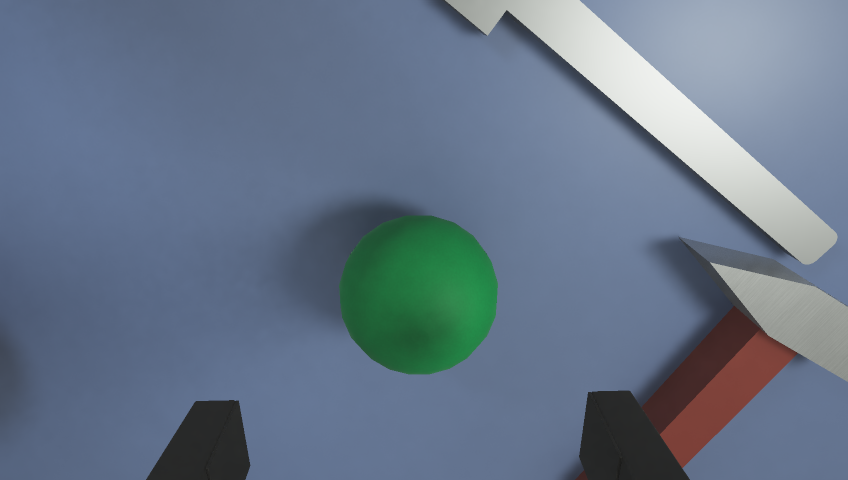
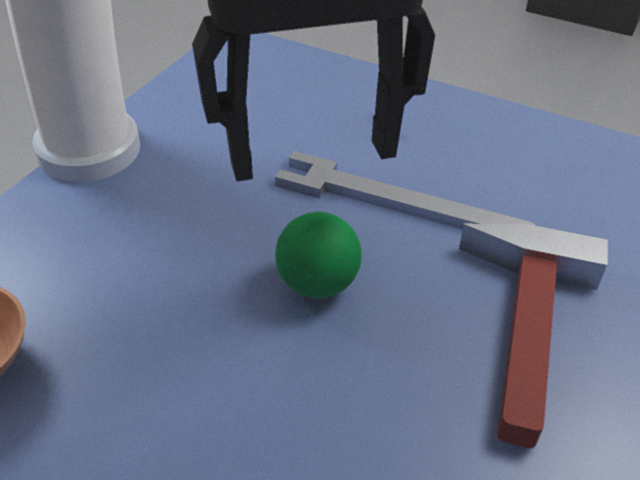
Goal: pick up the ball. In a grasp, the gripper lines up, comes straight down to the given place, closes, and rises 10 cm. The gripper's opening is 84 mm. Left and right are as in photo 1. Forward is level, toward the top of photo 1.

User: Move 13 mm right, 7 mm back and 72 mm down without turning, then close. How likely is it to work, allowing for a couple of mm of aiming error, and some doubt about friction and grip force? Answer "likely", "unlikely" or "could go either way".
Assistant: could go either way

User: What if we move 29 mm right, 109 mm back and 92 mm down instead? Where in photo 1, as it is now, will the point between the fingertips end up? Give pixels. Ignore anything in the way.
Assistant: (472, 467)

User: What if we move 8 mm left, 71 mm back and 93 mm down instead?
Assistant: (395, 405)
